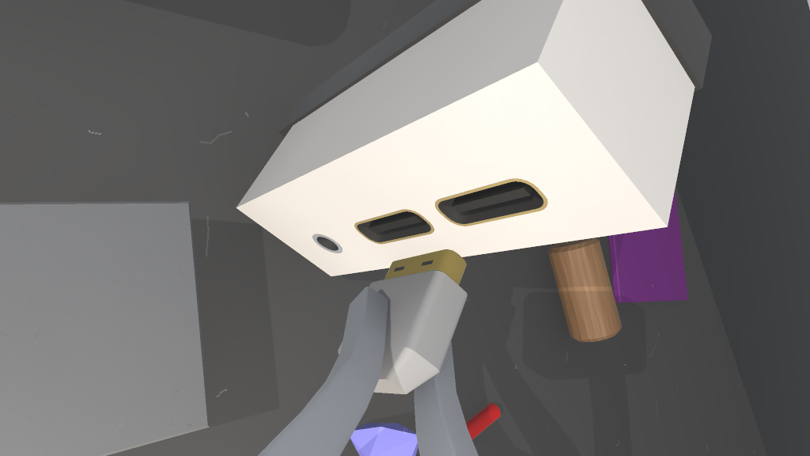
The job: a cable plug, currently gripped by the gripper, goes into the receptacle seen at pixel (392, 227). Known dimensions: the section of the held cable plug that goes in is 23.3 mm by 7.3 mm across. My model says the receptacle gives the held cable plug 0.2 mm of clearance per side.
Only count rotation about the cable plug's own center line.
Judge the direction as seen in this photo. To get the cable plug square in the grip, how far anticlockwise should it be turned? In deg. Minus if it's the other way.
+11
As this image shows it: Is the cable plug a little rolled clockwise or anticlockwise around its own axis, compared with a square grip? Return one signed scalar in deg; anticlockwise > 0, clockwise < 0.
-11
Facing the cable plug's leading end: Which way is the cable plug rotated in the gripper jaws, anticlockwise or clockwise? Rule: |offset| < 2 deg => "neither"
anticlockwise
